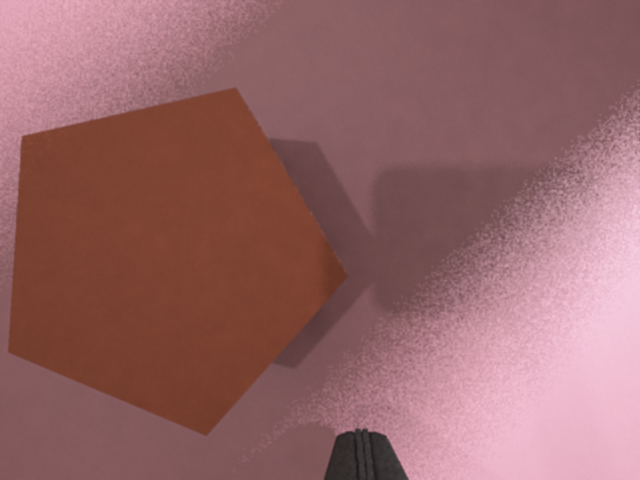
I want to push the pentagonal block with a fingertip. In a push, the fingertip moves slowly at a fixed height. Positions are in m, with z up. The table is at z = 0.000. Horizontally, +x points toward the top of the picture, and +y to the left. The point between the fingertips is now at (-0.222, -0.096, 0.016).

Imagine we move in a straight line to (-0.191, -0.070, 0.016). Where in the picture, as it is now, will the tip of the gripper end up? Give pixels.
(252, 313)

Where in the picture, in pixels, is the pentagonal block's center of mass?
(199, 251)

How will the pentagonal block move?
It slides along with almost no turn.
